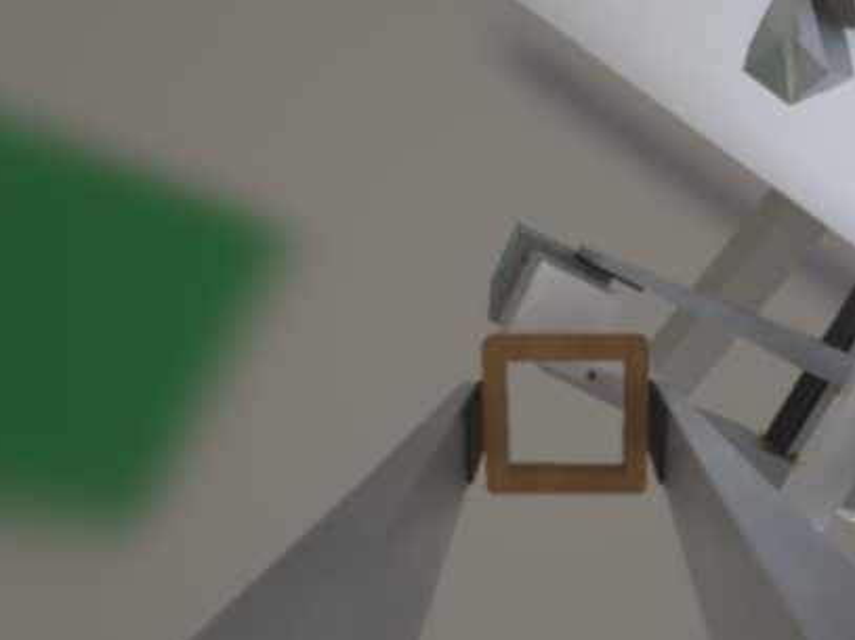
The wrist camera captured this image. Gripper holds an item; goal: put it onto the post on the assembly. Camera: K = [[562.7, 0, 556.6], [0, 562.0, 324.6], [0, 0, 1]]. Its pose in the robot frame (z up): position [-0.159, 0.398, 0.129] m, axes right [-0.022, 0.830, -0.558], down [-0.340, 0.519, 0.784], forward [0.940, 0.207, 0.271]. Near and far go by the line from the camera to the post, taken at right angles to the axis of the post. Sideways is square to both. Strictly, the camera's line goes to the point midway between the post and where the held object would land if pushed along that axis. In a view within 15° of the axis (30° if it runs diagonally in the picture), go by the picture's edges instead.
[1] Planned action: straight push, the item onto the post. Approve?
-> No. Swing the item's back end 6° to the right and 3° further from the camera, pivoting on its leading end. Turn it 27° clockwise, as seen from its back end. Shift the item 8 mm to the right and 18 mm nearer to the camera. Then push it straight on.
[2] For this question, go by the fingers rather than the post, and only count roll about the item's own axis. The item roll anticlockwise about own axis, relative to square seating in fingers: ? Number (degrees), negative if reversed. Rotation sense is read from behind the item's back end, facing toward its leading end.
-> 0
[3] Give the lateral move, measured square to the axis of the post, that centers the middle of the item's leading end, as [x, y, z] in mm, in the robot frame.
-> [2.5, -10.0, -16.8]
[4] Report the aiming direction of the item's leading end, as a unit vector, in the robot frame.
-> [0.99, 0.11, 0.08]
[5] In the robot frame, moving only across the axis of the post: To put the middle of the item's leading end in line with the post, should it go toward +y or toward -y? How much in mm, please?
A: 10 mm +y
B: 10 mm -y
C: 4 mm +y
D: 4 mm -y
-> B
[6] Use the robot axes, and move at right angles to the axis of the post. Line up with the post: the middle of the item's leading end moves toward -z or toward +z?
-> -z
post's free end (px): (563, 323)
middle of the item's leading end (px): (565, 410)
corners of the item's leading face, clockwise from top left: (484, 333), (646, 333), (643, 482), (490, 482)
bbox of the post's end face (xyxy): [500, 260, 625, 382]
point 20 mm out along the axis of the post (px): (572, 341)
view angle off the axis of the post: 14°
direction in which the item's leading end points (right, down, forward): [0.02, -0.22, 0.98]
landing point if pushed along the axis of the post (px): (559, 391)
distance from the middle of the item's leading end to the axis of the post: 20 mm
